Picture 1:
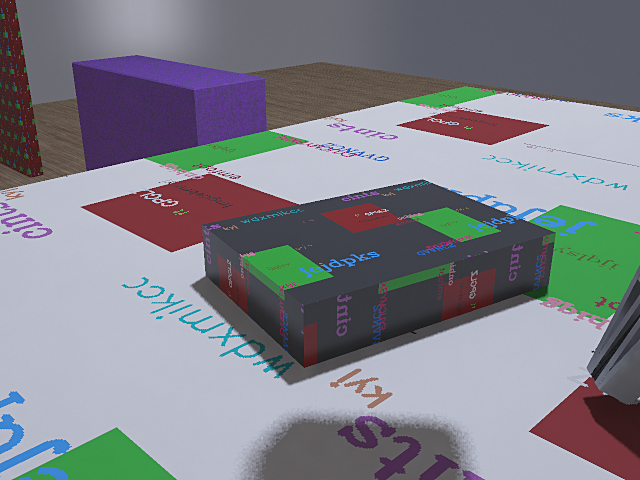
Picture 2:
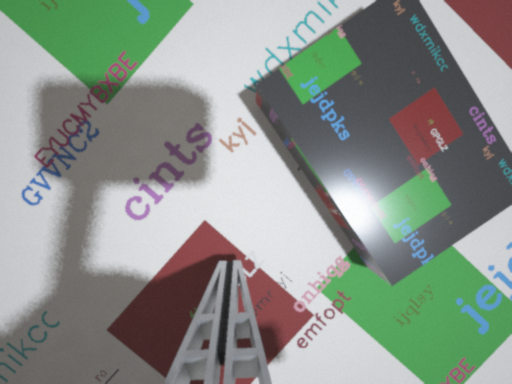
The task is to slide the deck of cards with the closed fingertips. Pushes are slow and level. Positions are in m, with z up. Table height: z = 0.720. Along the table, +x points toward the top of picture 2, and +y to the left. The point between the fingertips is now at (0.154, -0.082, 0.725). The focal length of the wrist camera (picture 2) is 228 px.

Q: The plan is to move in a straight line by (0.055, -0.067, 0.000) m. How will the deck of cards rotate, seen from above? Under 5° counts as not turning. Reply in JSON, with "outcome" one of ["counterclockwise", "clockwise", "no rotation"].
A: {"outcome": "no rotation"}

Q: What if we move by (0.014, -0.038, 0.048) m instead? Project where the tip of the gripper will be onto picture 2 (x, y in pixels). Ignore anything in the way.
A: (369, 287)

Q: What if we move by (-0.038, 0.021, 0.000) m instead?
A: (185, 348)

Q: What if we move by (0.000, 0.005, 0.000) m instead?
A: (219, 267)
